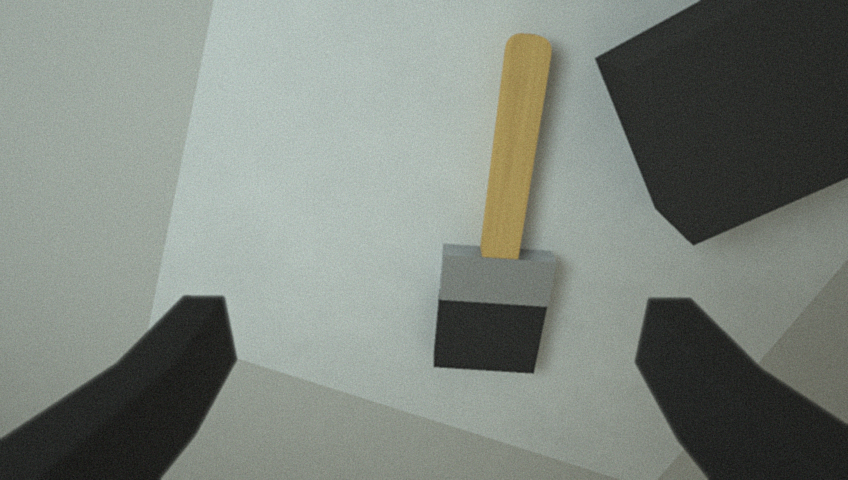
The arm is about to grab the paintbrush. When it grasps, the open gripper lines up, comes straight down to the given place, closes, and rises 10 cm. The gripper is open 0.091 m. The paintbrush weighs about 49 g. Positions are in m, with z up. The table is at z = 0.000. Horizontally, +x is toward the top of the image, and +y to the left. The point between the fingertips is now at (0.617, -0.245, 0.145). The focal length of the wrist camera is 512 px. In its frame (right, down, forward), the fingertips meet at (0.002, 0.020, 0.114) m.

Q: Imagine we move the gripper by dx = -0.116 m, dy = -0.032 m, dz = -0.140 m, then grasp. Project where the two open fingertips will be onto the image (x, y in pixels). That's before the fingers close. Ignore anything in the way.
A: (408, 354) and (569, 355)

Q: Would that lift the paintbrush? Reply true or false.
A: true

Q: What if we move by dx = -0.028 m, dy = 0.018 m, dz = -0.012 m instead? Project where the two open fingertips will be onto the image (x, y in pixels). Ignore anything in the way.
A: (199, 387) and (538, 389)

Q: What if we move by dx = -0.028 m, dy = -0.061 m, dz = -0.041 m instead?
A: (481, 327) and (771, 329)

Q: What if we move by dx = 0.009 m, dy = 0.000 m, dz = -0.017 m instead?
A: (250, 257) and (621, 258)

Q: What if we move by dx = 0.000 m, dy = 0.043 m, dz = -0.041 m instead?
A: (138, 246) and (444, 247)

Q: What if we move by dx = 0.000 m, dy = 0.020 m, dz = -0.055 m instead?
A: (232, 227) and (516, 228)

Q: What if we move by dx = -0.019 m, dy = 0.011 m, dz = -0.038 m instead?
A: (249, 307) and (546, 309)
